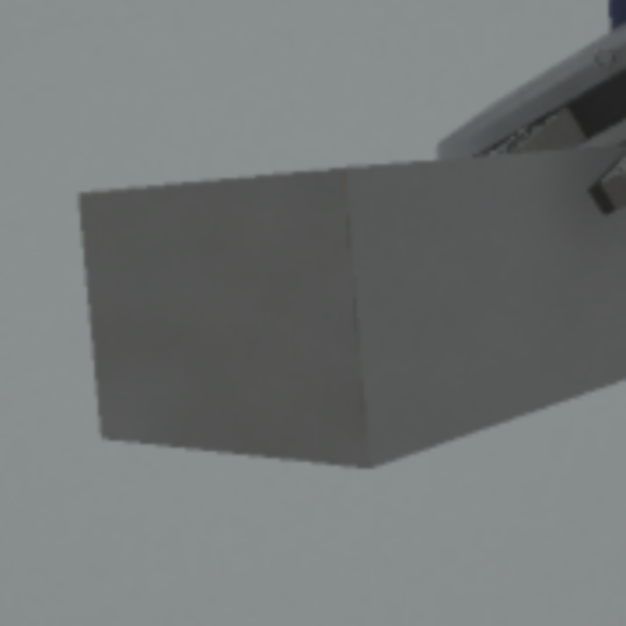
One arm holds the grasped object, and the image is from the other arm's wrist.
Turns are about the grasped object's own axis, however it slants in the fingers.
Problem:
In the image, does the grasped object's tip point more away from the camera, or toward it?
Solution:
toward
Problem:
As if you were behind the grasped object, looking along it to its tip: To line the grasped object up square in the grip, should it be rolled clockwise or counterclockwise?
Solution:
clockwise
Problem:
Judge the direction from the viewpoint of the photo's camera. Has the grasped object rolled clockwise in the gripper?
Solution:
yes
